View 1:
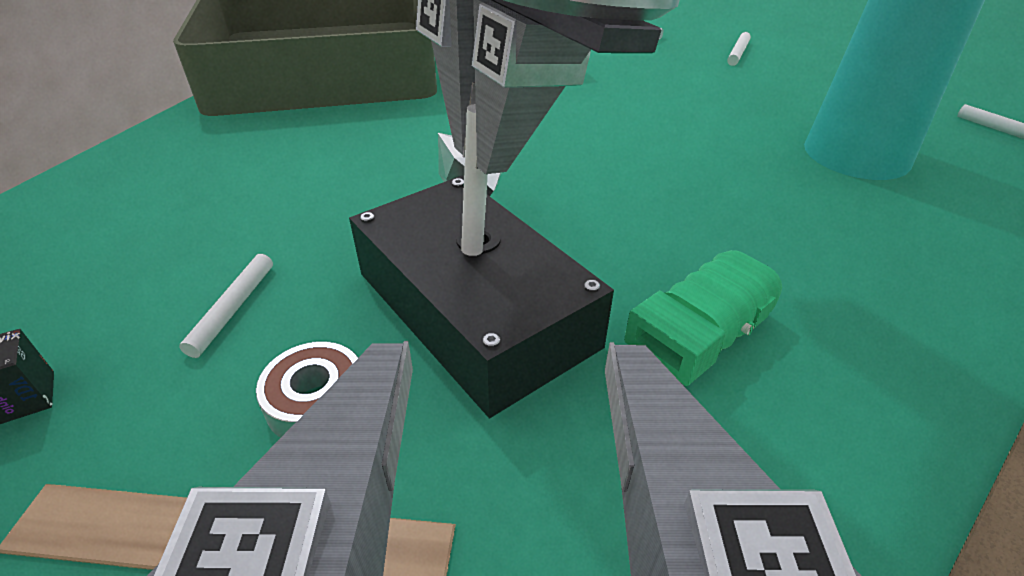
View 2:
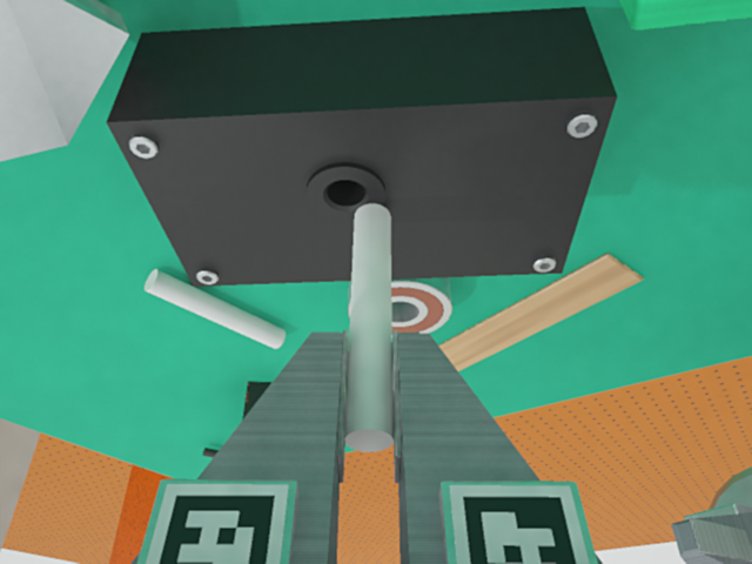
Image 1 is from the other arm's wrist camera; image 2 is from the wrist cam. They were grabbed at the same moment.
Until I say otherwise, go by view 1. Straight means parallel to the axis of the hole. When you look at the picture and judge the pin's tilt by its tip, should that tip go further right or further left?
The tip should go further right.
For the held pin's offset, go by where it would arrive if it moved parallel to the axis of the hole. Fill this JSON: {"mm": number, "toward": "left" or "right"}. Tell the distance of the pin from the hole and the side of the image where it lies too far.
{"mm": 3, "toward": "left"}
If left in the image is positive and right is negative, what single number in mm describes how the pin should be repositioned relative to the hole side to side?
-3 mm
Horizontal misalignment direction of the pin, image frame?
left
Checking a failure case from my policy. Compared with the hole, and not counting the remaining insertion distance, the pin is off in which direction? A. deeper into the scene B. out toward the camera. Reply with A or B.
B
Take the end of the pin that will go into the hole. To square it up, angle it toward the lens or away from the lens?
Away from the lens
